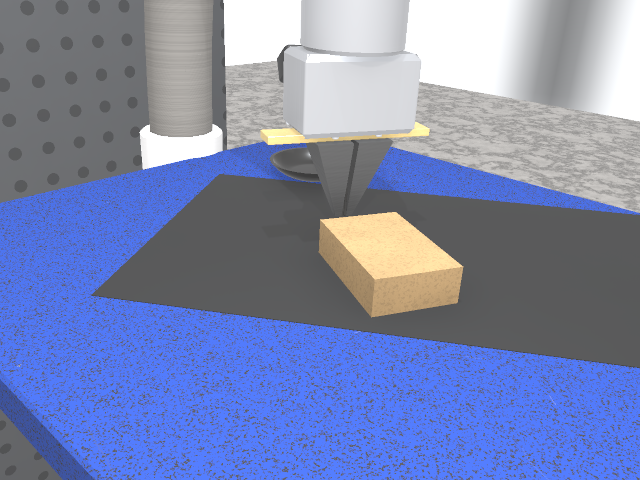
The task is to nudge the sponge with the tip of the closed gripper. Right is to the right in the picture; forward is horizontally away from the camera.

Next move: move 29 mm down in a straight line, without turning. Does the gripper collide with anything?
Yes.
